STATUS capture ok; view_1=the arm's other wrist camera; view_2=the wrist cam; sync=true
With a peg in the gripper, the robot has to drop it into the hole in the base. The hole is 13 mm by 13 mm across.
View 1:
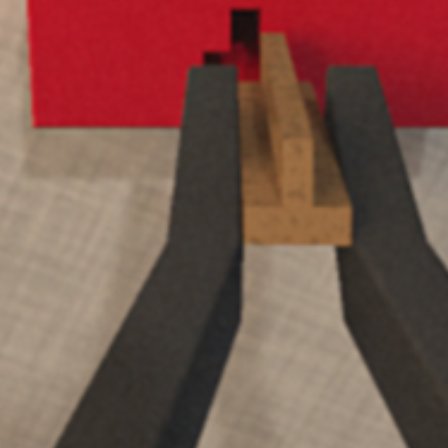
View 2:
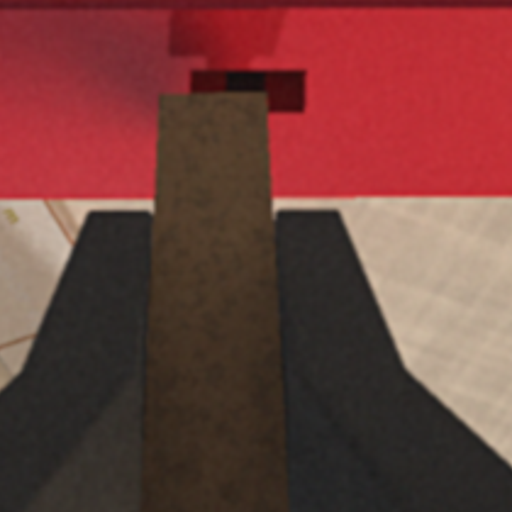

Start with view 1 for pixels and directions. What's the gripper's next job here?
Tilt the peg's tail end 15° to the far side, pivoting on its leading end. Shift the peg 4 mm left and 2 mm to the near side. Then slide it straight in.
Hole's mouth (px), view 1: (245, 46)
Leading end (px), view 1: (272, 71)
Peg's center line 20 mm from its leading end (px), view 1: (281, 113)
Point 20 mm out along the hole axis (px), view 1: (250, 122)
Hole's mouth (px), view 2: (247, 119)
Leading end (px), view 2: (213, 129)
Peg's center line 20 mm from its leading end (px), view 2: (213, 286)
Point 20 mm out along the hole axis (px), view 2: (253, 231)
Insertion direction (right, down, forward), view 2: [-0.01, -0.44, 0.90]
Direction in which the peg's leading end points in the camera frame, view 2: [-0.01, -0.66, 0.75]
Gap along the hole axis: 4 mm
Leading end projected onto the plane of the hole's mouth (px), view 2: (213, 107)
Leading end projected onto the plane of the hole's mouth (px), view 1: (270, 55)
